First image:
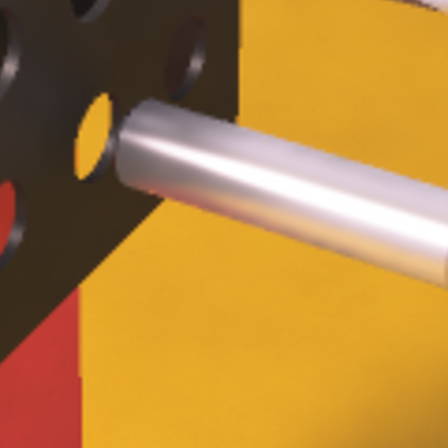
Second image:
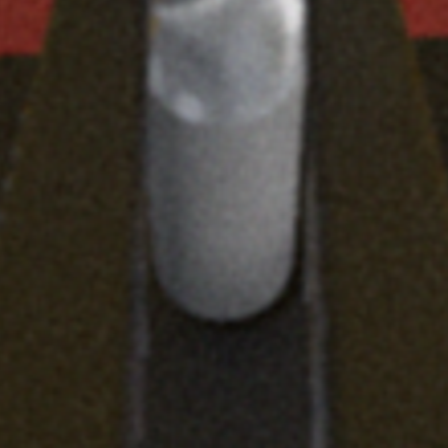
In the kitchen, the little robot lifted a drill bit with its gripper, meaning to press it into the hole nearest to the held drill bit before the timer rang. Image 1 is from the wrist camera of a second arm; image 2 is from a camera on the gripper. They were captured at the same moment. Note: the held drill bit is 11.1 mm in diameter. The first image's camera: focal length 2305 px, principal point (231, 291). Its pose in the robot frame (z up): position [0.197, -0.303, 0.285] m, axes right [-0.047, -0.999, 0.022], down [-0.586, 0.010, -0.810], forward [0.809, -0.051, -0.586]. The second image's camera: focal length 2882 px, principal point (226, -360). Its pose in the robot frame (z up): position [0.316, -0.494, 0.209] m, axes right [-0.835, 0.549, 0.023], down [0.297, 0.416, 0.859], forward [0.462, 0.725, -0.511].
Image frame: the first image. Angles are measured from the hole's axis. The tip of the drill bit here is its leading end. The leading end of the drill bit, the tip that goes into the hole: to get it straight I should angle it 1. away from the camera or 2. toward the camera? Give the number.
2

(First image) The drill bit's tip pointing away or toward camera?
away

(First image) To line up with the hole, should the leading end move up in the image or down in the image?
down

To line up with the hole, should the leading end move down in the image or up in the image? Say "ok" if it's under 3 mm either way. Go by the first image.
ok

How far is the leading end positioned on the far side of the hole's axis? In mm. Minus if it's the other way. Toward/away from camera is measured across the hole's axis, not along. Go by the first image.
0

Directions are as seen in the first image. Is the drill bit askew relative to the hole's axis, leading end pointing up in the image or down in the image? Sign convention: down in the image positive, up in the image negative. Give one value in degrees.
-0.7
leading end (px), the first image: (132, 140)
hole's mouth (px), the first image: (98, 138)
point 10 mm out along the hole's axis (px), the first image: (169, 159)
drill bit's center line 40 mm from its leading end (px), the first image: (422, 231)
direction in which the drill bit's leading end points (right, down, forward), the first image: [-0.86, -0.29, 0.42]
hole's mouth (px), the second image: (234, 264)
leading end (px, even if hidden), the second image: (222, 254)
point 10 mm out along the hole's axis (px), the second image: (227, 223)
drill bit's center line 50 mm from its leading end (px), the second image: (222, 22)
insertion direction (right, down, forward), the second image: [0.06, 0.51, 0.86]
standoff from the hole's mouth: 4 mm
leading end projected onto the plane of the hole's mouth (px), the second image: (226, 272)
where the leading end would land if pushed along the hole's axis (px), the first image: (101, 130)

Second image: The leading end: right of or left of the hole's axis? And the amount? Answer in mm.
left, 1 mm
